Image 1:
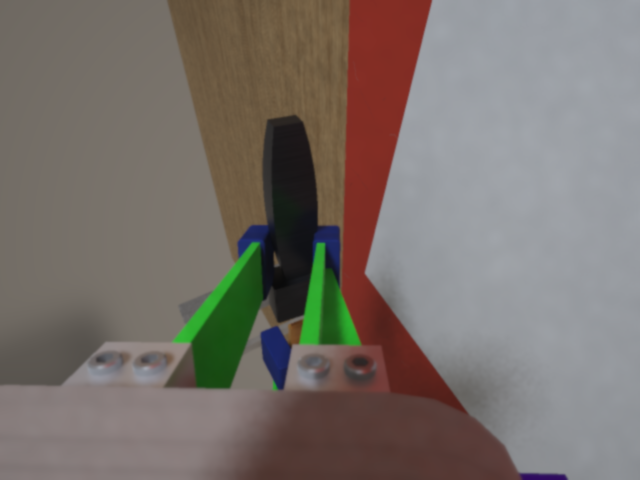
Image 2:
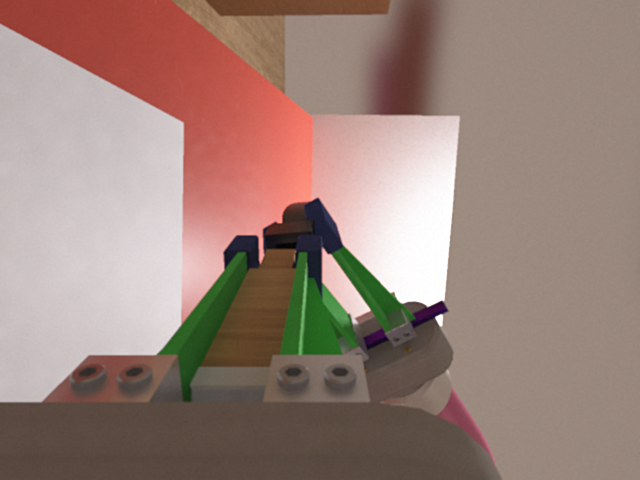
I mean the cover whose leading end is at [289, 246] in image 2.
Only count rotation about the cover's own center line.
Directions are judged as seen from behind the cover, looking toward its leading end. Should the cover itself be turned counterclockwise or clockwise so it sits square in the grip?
clockwise
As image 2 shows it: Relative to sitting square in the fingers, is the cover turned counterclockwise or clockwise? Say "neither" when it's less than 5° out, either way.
clockwise
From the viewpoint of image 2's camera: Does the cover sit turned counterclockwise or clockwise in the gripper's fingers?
clockwise
